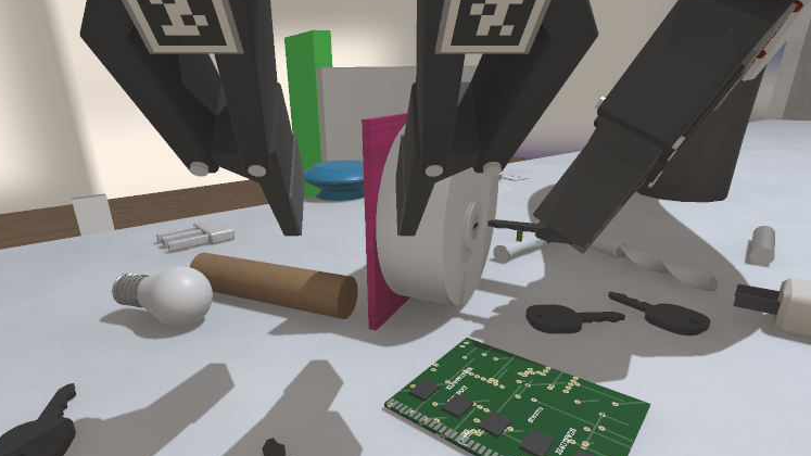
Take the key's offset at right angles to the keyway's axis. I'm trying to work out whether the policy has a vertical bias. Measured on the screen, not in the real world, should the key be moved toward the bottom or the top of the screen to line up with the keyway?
Bottom

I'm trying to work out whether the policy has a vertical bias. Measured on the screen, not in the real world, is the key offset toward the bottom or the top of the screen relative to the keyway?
Top
